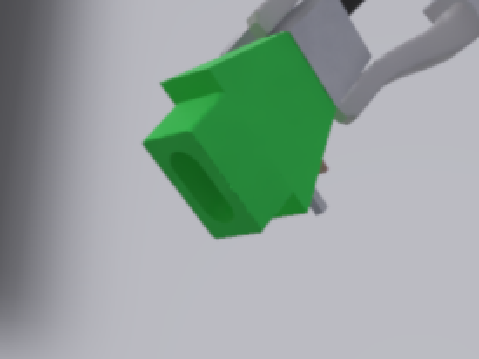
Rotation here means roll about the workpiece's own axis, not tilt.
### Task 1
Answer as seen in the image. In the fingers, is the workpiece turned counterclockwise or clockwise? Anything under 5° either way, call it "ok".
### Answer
clockwise

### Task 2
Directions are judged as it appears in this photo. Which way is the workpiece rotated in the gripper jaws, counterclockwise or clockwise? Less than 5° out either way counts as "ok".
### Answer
clockwise
